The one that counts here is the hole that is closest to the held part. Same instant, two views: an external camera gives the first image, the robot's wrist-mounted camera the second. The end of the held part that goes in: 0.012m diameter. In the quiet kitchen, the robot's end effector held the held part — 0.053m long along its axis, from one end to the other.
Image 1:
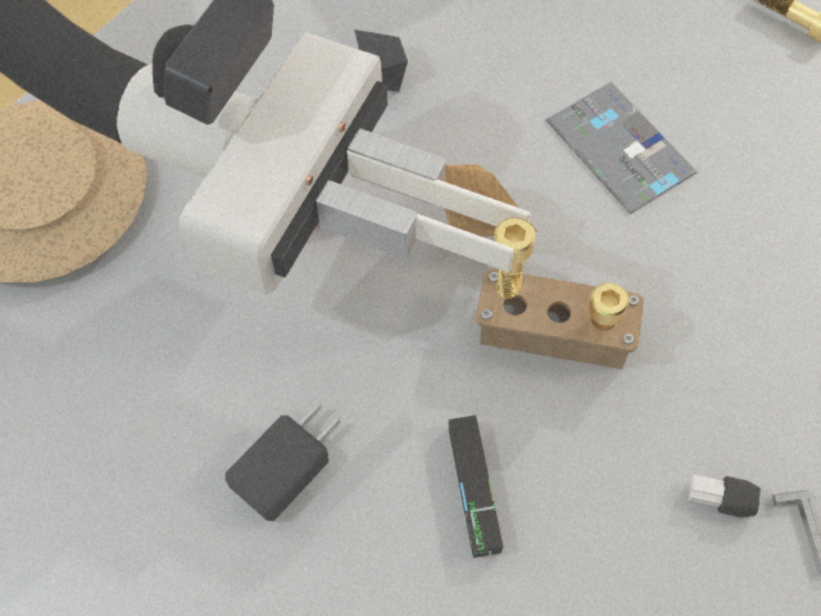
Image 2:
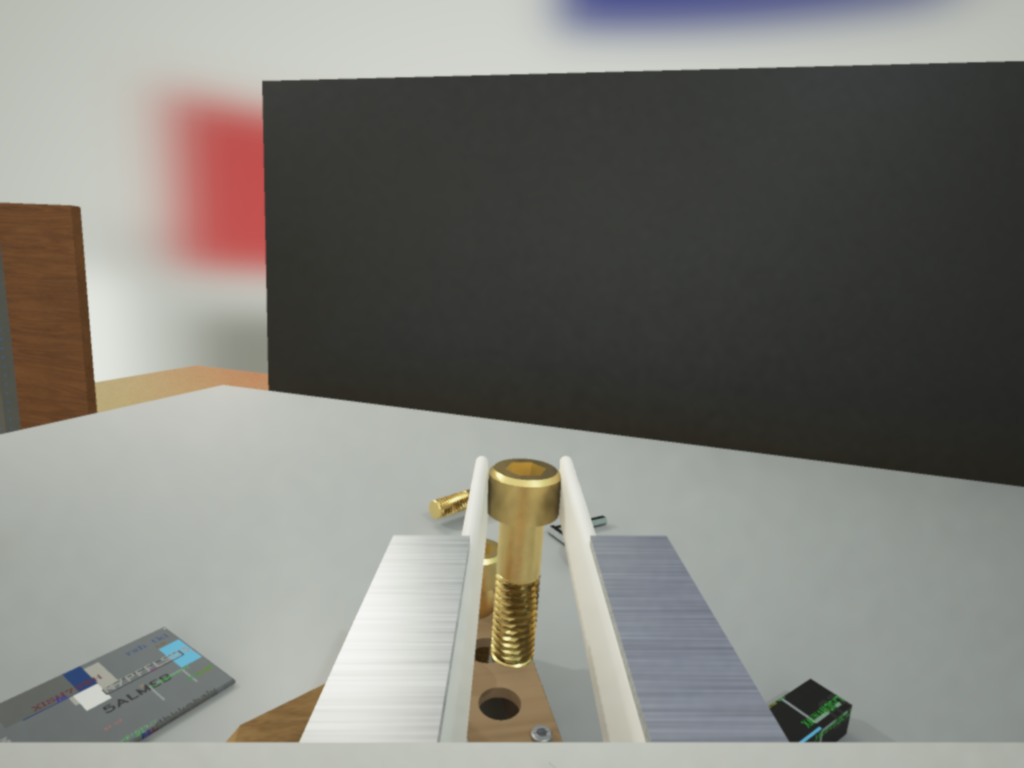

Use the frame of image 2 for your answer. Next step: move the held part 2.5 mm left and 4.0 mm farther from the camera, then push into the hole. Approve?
Yes. It's already straight, so go ahead.
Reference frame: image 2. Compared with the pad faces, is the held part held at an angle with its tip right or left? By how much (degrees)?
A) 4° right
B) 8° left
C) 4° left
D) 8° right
C
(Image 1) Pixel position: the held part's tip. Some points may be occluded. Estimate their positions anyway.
[508, 288]
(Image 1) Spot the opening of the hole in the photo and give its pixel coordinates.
[515, 304]
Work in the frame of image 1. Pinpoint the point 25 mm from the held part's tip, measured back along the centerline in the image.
[511, 263]
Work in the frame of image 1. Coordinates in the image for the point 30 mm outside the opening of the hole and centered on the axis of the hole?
[519, 276]
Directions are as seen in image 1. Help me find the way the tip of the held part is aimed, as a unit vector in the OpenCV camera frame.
[0.02, 0.44, 0.90]
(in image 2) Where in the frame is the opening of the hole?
[499, 703]
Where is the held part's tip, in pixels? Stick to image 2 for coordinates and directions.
[512, 654]
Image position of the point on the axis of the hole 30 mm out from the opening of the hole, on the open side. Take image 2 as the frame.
[506, 608]
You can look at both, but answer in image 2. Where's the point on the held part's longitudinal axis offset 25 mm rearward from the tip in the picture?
[518, 569]
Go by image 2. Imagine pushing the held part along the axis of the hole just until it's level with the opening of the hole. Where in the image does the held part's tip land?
[508, 714]
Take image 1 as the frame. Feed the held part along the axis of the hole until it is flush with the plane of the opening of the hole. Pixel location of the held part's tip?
[506, 305]
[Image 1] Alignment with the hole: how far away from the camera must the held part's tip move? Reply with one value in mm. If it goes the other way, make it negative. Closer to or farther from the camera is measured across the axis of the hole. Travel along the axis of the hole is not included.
1.3
